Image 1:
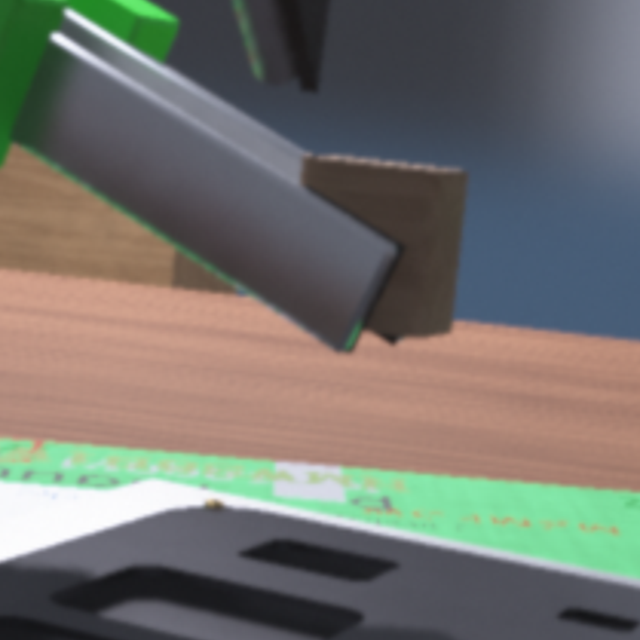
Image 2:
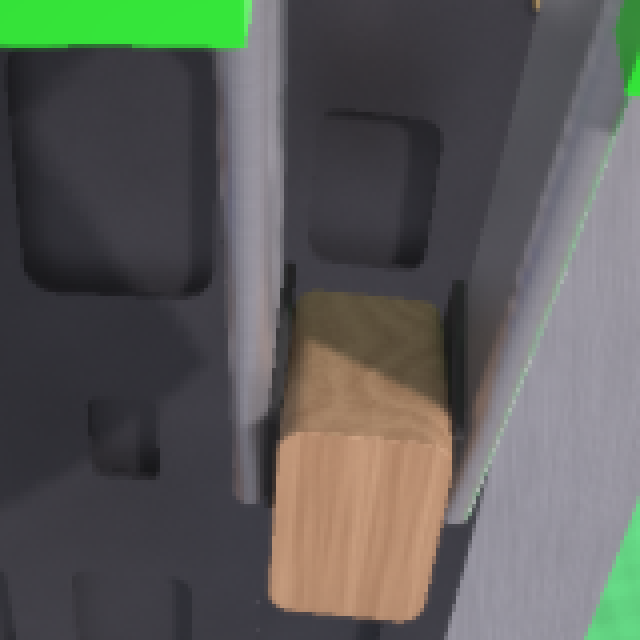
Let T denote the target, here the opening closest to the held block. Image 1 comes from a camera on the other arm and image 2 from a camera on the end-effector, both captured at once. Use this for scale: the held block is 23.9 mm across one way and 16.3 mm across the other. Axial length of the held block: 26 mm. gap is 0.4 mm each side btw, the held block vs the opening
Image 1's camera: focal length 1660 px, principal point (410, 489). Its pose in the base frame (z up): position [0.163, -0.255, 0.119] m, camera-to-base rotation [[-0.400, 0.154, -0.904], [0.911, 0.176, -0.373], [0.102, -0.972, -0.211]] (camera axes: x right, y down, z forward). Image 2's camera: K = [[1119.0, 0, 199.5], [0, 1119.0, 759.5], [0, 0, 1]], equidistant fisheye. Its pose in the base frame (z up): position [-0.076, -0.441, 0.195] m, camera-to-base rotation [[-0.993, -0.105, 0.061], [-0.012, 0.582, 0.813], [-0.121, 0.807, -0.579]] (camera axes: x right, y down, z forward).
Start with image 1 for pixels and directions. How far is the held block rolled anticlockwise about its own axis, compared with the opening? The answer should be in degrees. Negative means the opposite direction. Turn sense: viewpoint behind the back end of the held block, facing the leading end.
1

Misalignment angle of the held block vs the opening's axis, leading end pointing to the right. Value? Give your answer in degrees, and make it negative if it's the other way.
0

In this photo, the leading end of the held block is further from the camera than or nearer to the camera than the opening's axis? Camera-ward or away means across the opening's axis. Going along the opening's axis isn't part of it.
Nearer

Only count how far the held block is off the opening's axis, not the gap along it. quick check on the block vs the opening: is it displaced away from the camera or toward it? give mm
toward the camera, 3 mm

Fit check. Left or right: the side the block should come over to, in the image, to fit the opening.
Left

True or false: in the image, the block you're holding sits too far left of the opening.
False

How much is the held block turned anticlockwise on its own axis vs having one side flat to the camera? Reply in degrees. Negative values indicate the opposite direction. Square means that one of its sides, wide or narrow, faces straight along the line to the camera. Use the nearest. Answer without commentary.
-24
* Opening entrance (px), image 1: (319, 559)
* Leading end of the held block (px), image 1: (370, 325)
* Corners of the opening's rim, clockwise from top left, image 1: (230, 555), (278, 536), (406, 563), (363, 584)
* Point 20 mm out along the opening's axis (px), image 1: (330, 444)
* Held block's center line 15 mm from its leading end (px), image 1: (379, 233)
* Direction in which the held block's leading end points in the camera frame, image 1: [-0.10, 0.97, 0.21]
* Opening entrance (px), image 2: (373, 192)
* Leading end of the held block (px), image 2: (360, 383)
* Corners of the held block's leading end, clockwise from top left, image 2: (295, 288), (445, 303), (417, 469), (284, 456)
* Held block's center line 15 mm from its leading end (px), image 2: (358, 463)
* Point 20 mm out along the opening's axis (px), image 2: (373, 257)
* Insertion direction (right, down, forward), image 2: [0.12, -0.81, 0.58]
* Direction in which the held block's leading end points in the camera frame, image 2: [0.12, -0.81, 0.58]
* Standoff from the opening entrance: 41 mm
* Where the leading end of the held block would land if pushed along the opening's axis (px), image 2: (363, 226)
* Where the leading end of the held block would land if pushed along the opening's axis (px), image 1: (346, 566)

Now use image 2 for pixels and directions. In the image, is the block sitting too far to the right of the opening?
No

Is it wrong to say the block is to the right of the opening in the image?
Yes

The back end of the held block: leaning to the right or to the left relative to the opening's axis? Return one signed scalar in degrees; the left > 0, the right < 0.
0
